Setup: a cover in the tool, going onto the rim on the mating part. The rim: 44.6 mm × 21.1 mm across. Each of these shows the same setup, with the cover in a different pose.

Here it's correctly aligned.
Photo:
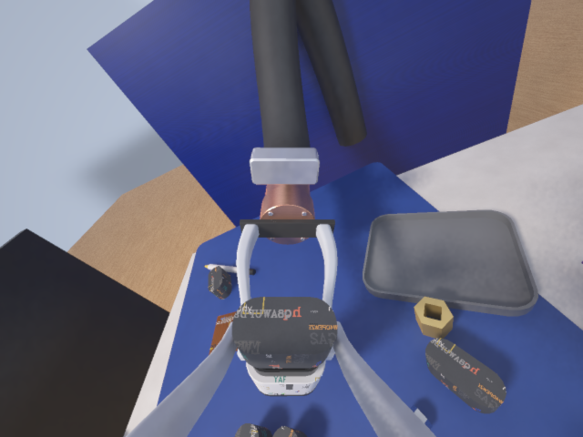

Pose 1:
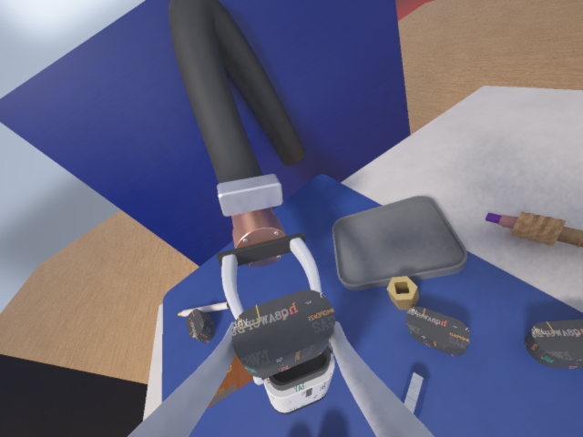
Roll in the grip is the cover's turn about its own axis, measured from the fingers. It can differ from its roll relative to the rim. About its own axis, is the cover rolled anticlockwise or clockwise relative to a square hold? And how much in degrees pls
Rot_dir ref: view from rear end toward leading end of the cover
19° anticlockwise
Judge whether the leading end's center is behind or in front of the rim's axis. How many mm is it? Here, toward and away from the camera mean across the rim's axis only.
2.4 mm in front
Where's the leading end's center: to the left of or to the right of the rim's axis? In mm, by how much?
7.5 mm left
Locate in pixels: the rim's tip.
(298, 359)
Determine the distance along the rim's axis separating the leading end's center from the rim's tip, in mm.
39.0

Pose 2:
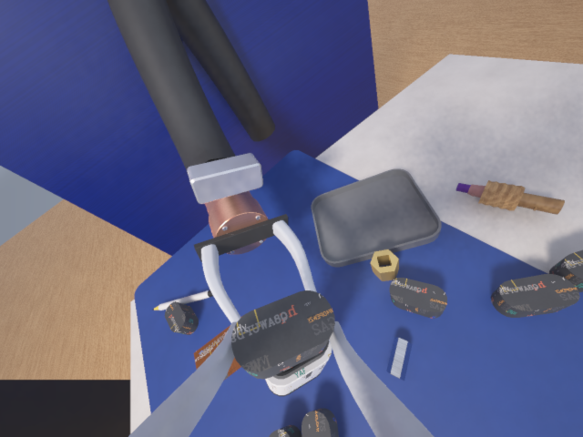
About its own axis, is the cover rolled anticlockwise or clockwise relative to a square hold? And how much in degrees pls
22° anticlockwise
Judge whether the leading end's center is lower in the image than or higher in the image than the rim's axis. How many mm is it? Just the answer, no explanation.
4.0 mm lower
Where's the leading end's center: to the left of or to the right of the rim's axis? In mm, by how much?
8.0 mm left
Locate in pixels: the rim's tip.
(297, 346)
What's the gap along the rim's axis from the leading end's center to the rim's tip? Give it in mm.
Unclear when looking along the axis: probably 20 to 38 mm. A side view would help.

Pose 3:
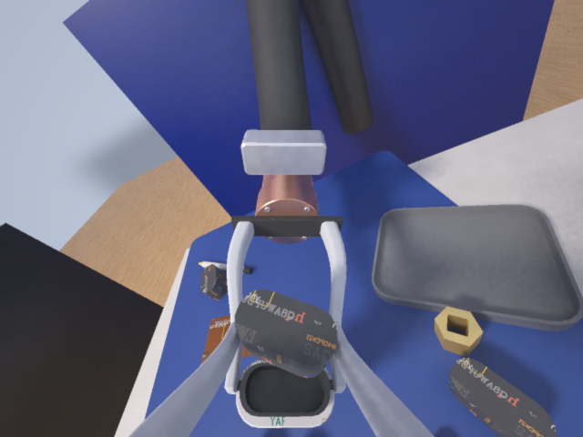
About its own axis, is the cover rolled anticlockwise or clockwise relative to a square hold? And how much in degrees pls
20° clockwise
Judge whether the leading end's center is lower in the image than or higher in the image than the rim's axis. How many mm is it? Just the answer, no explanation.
20.7 mm higher
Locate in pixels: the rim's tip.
(285, 387)
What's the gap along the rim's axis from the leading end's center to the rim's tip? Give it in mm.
Unclear when looking along the axis: probably 0 to 8 mm. A side view would help.
